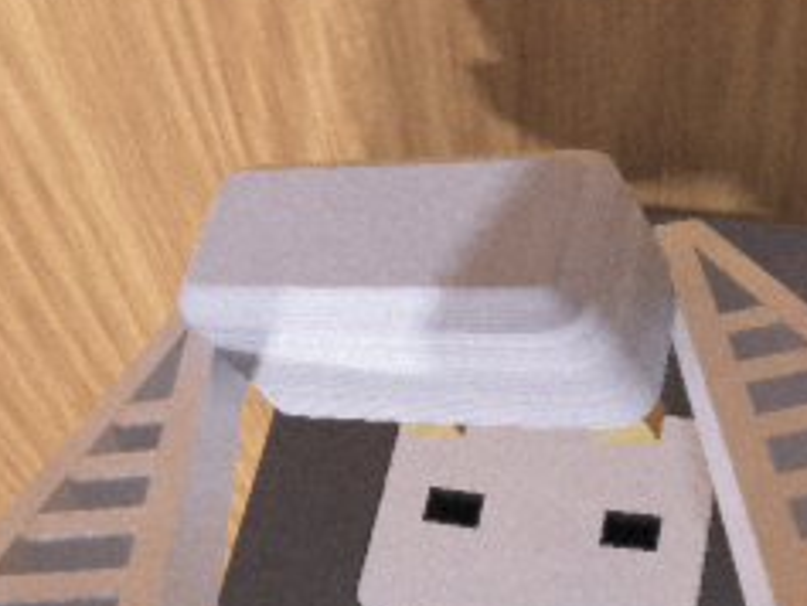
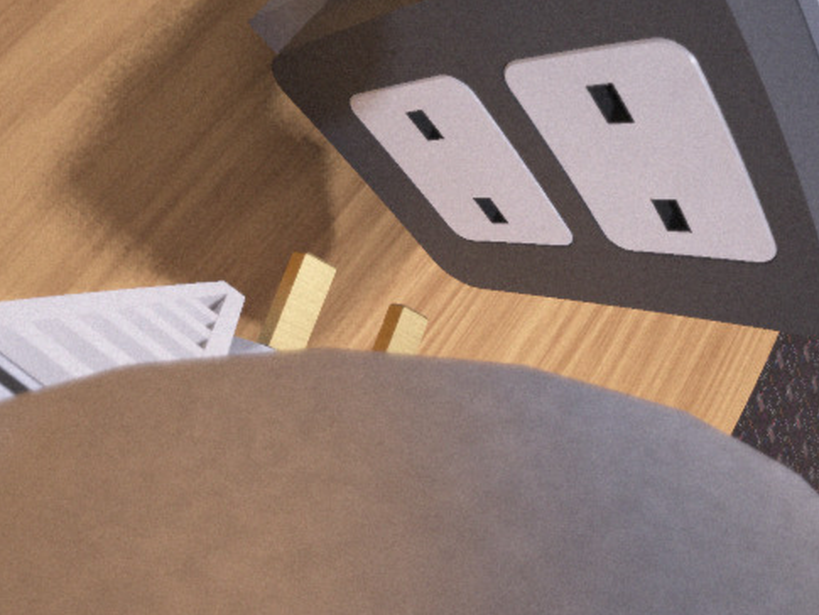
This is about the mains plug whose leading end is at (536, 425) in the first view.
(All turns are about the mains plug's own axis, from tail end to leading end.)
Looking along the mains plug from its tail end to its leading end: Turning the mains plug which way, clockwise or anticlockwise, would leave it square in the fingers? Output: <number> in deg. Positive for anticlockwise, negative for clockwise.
+20
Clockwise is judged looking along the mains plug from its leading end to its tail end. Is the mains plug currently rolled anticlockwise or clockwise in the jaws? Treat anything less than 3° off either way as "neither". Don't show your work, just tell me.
Anticlockwise
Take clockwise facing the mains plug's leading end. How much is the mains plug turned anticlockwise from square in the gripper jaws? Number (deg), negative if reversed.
+20
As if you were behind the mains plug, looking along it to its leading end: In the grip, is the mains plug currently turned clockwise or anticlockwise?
Clockwise
